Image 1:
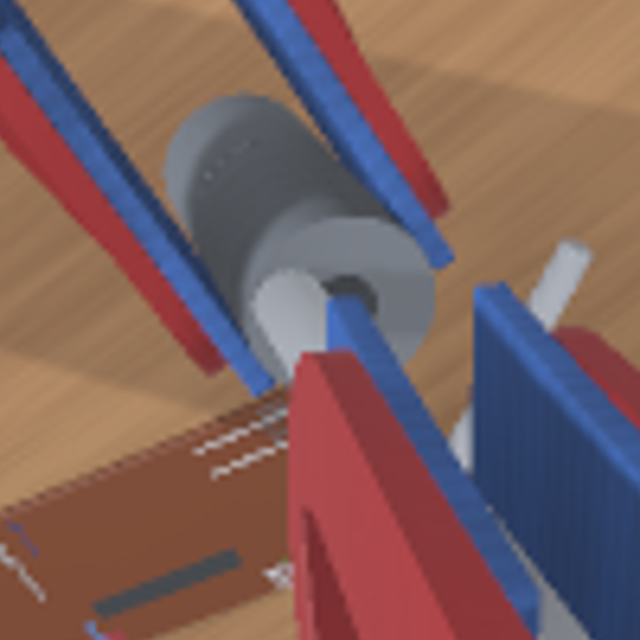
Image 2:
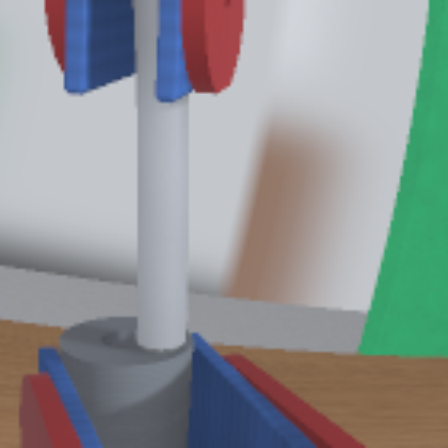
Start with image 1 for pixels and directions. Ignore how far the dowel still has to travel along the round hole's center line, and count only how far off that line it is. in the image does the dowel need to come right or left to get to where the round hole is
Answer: right

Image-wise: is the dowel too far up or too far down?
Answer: Too far up

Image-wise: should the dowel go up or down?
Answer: Down
